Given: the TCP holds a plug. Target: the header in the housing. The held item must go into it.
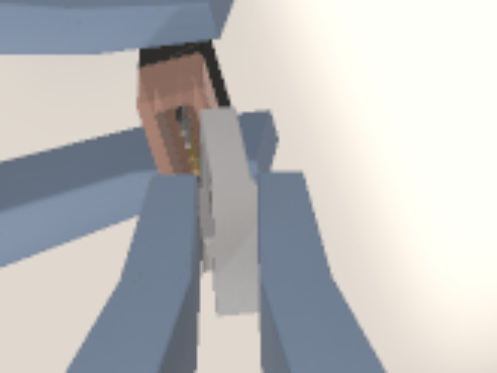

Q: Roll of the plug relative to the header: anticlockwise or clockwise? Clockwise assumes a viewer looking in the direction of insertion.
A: clockwise

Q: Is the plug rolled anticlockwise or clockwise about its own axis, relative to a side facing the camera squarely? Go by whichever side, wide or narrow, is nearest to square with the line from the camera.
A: clockwise

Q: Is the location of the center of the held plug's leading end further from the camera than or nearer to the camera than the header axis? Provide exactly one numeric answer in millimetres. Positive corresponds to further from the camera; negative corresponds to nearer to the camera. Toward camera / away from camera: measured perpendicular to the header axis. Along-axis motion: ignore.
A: -0.1

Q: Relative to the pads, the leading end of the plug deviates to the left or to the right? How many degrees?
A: 7° left

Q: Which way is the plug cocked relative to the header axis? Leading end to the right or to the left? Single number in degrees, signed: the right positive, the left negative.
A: -4

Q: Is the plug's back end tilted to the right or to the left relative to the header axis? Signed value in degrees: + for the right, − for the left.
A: +4
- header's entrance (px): (190, 159)
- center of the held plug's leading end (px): (219, 159)
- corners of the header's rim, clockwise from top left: (153, 112), (193, 102), (225, 204), (187, 213)
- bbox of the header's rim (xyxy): [153, 102, 225, 213]
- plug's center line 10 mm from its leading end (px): (227, 205)
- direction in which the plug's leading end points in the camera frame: [-0.13, -0.40, 0.91]
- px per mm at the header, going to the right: 8.1

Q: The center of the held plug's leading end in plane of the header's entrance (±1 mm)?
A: yes
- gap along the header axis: 0.3 mm
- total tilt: 4°
